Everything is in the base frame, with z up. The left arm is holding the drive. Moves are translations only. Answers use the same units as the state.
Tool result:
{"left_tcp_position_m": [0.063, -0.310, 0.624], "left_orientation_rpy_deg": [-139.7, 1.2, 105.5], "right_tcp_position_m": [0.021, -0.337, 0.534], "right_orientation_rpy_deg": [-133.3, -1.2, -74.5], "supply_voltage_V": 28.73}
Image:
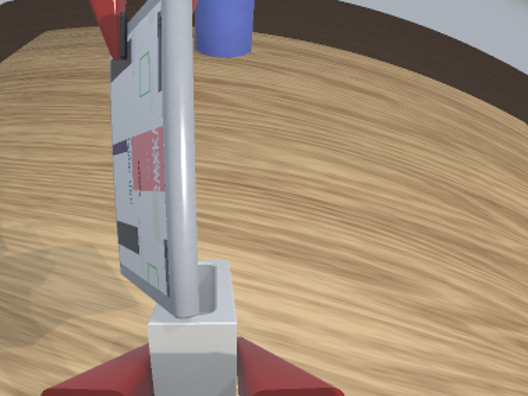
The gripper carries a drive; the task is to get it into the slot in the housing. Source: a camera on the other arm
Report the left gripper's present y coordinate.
-0.310
